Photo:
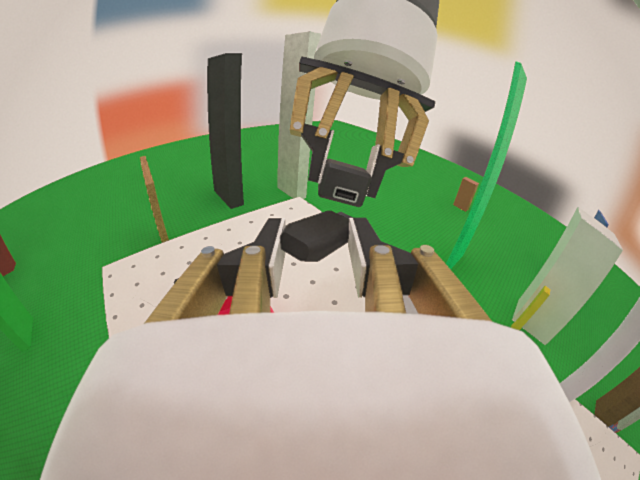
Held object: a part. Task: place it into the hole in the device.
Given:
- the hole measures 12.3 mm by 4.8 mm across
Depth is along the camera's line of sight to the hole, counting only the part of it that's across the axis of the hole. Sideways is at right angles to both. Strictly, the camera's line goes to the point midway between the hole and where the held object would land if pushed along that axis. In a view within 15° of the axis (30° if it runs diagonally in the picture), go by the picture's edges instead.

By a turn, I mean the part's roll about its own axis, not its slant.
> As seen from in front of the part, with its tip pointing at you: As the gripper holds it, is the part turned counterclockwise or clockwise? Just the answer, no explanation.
counterclockwise
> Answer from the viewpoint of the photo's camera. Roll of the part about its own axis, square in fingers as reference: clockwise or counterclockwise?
clockwise
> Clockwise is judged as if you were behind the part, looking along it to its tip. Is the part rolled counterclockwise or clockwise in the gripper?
clockwise
